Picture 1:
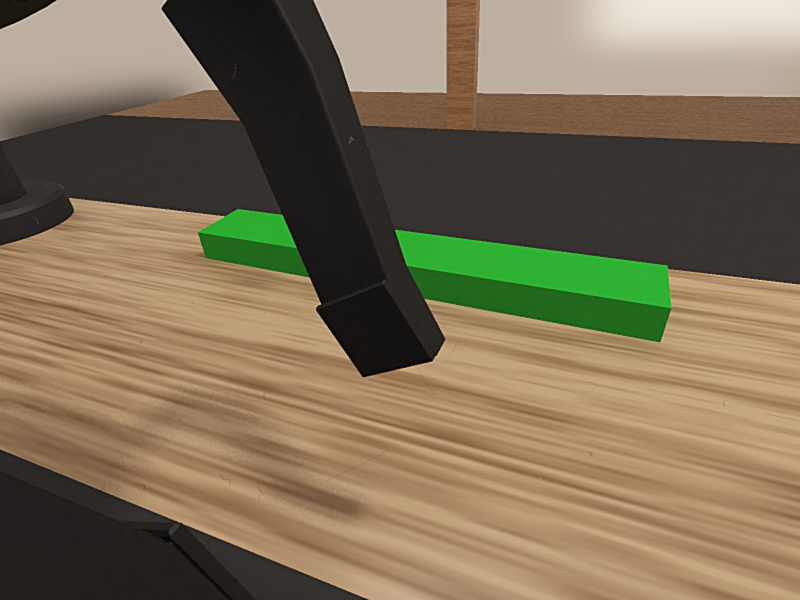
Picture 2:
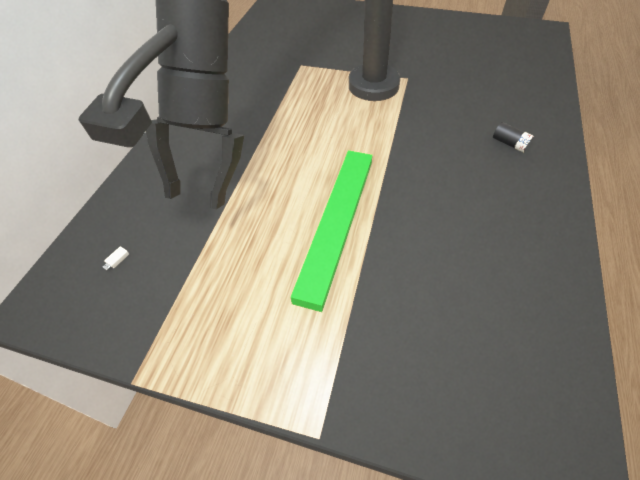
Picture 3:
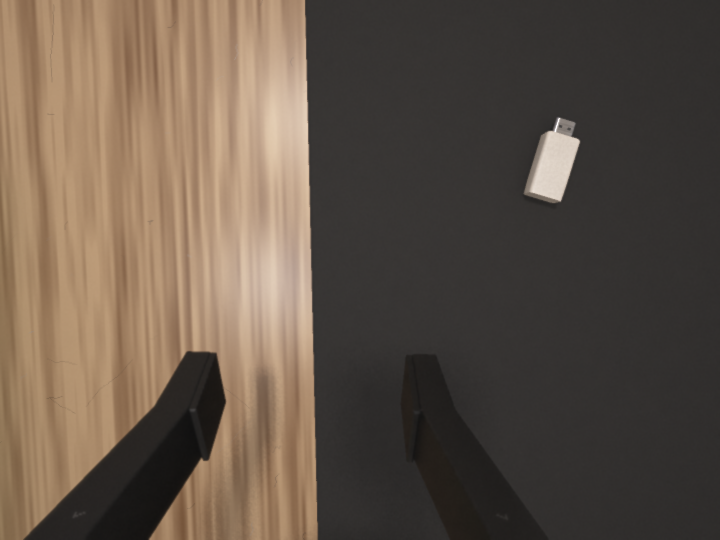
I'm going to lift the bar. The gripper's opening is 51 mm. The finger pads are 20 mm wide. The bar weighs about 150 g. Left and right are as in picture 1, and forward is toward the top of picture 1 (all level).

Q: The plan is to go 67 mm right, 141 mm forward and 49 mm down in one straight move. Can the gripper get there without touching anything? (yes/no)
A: no
